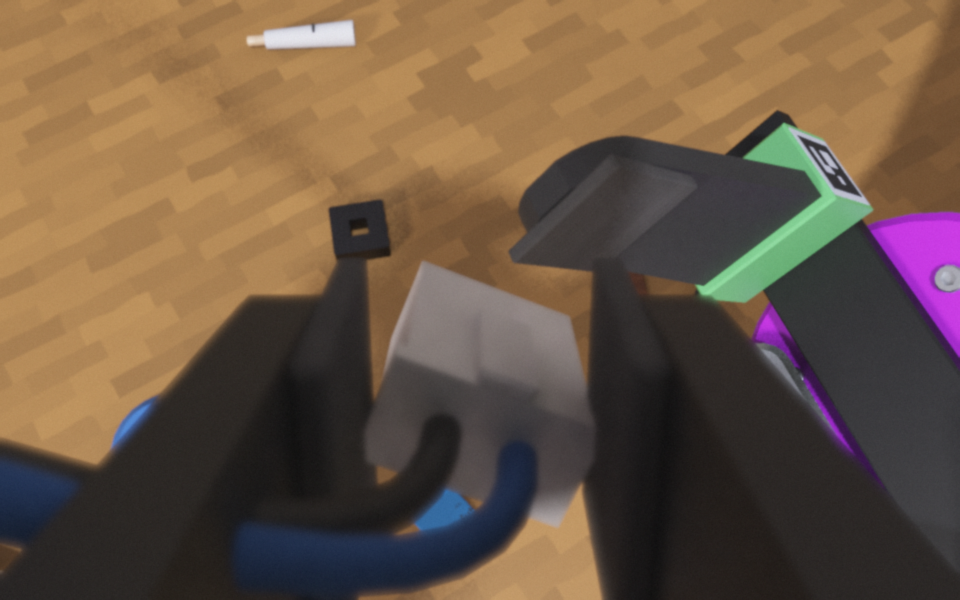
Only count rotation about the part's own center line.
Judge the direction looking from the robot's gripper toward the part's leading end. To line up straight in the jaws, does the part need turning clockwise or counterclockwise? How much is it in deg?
counterclockwise, 22°

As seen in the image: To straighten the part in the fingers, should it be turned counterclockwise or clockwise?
counterclockwise

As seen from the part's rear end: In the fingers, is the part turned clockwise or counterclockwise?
clockwise

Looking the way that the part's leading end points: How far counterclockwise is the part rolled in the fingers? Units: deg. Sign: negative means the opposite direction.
-22
